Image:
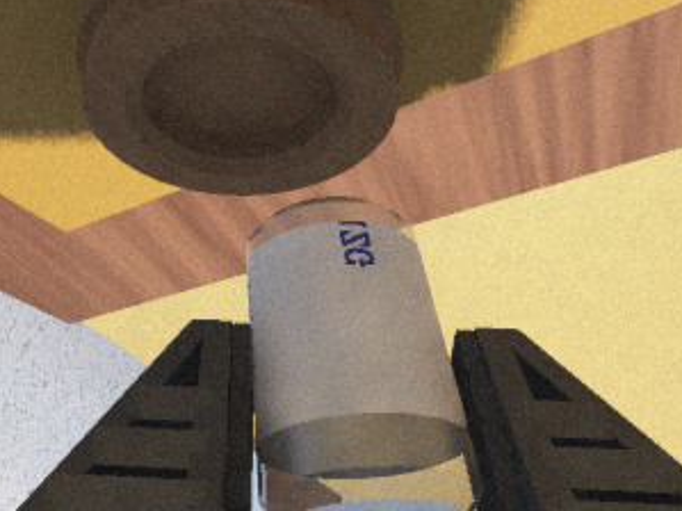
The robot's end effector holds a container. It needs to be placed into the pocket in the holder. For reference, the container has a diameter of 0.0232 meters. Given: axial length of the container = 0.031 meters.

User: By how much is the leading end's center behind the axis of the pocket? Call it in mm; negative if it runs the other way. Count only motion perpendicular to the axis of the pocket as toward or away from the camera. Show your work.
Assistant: Leading end at [327, 234], pocket at [238, 114]
Gap along the axis ≈ 12.2 mm
Pushed straight in, it lands at [319, 157]
Its miss has a component of 46.3 px away from the viewer
Scale that way ≈ 3.92 px/mm
Offset = 46.3 / 3.92 = 11.8 mm
Final answer: 11.8

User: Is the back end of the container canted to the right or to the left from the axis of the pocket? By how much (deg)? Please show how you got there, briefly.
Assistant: Leading end at [327, 234]
20 mm back along its center line: [354, 400]
If it were straight, that would be at [346, 402]
The difference has a component of 7.7 px to the right
At about 8.78 px/mm, that's 7.7 / 8.78 = 0.9 mm
Its back end leans asin(0.9 / 20) = 3° that way, so its leading end points to the left
Final answer: 3° right

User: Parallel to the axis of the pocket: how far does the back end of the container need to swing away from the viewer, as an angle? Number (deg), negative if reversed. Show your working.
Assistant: If it were straight, the container would be seen about 64° from end-on
It's seen about 62° from end-on
Its back end leans 64 - 62 = 2° toward the viewer, so its leading end points away from the viewer
Final answer: 2

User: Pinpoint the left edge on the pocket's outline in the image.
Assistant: [140, 117]

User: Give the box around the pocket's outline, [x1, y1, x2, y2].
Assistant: [138, 46, 338, 169]

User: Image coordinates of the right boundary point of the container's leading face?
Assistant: [396, 229]
